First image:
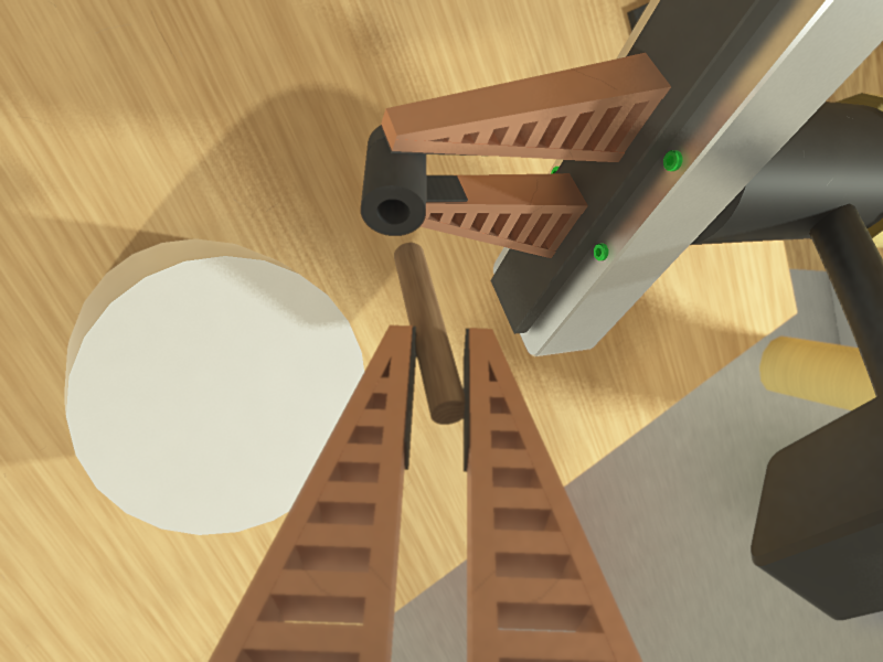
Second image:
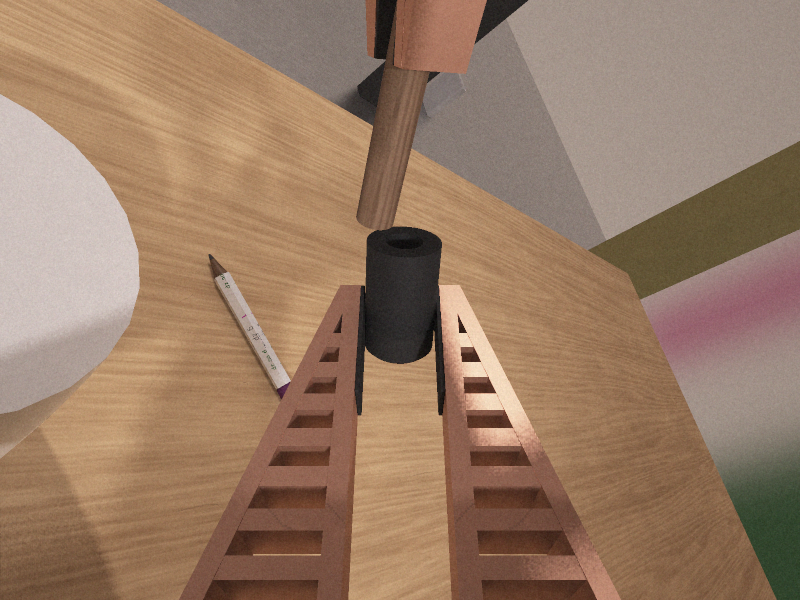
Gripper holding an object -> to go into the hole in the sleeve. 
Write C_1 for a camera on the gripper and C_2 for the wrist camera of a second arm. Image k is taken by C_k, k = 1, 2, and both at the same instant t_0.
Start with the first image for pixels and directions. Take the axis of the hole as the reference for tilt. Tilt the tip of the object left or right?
Right
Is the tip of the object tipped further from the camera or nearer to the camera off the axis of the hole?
further
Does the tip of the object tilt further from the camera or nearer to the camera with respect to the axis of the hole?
further
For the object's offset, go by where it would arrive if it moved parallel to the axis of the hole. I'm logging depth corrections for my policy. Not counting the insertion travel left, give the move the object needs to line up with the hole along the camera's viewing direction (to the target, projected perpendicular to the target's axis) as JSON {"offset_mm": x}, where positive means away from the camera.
{"offset_mm": -7}
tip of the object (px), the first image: (408, 254)
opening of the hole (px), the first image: (393, 212)
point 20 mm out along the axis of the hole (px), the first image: (389, 280)
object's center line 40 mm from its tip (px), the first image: (445, 396)
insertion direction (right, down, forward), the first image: [-0.01, -0.78, 0.62]
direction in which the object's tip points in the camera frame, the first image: [-0.19, -0.70, 0.69]
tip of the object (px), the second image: (374, 219)
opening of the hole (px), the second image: (404, 241)
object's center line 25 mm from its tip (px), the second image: (405, 74)
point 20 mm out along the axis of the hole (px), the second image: (410, 132)
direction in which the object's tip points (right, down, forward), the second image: [-0.21, 0.77, 0.61]
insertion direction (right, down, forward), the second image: [-0.05, 0.87, 0.50]
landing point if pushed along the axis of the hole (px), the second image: (373, 251)
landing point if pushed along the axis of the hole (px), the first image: (409, 235)
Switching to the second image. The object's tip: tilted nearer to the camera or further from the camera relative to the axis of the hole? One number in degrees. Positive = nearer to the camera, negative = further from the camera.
-8
